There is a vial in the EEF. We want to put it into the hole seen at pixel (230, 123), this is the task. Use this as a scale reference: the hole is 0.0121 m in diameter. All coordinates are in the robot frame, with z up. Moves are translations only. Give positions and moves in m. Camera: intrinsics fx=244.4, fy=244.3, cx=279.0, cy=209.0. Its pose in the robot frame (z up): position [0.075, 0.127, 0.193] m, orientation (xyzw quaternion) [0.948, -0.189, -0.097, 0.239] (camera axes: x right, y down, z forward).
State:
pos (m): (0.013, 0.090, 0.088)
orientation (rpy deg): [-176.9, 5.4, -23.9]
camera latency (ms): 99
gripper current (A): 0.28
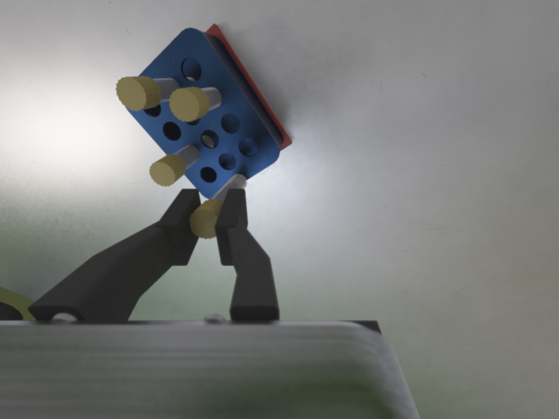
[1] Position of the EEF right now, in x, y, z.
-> (0.013, 0.090, 0.088)
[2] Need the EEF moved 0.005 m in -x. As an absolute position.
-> (0.008, 0.090, 0.088)
